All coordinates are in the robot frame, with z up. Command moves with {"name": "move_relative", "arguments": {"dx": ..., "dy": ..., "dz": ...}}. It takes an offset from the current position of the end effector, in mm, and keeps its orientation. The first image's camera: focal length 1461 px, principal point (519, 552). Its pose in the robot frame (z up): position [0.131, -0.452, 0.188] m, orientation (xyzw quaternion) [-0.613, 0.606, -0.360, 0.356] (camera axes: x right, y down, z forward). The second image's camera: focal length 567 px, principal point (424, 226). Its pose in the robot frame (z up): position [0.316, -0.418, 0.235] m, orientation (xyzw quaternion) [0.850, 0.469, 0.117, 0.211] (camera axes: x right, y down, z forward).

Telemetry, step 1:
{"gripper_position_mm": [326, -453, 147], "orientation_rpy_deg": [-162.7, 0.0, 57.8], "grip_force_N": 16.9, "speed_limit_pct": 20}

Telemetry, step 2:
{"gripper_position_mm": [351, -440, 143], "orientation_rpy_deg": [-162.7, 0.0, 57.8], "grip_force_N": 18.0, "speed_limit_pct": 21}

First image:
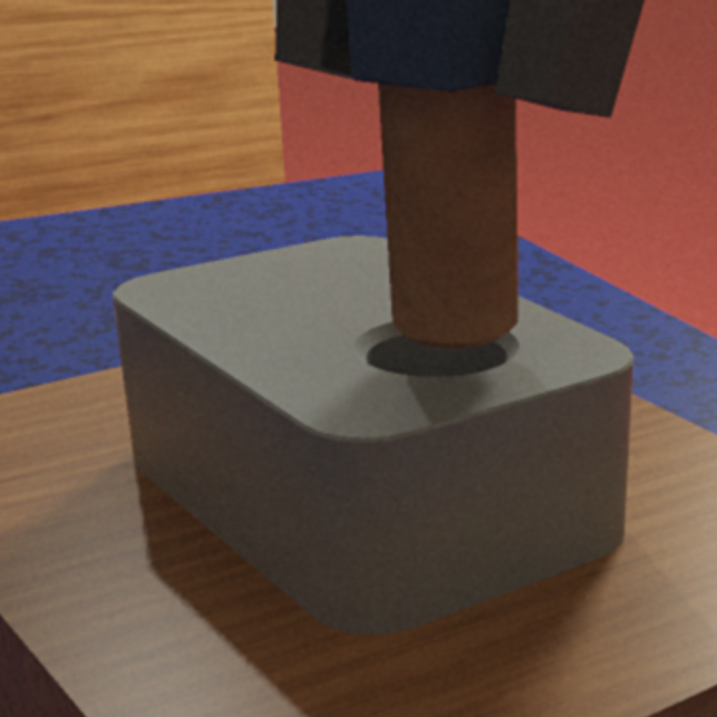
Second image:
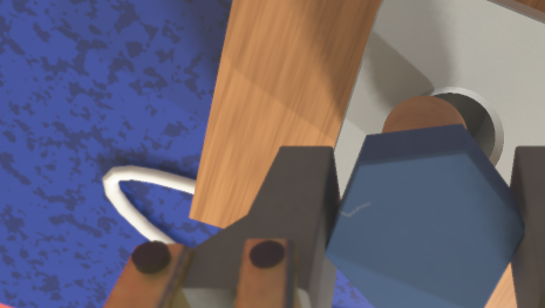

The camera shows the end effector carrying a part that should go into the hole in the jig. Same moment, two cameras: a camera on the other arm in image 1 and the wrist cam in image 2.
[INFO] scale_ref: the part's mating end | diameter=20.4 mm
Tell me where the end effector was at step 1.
[326, -453, 147]
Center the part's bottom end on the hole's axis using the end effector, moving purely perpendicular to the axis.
{"name": "move_relative", "arguments": {"dx": 6, "dy": 4, "dz": 0}}
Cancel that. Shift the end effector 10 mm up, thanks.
{"name": "move_relative", "arguments": {"dx": 0, "dy": 0, "dz": 10}}
